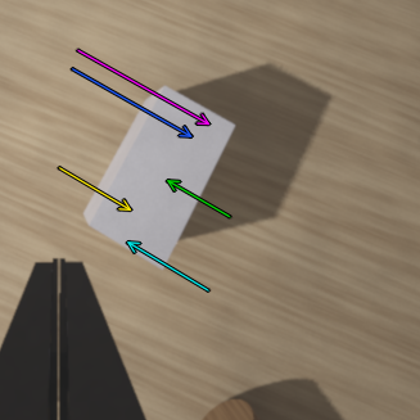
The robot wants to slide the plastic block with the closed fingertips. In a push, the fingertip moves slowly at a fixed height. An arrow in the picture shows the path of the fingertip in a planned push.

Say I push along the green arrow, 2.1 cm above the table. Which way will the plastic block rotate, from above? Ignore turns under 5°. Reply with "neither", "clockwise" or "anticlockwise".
neither
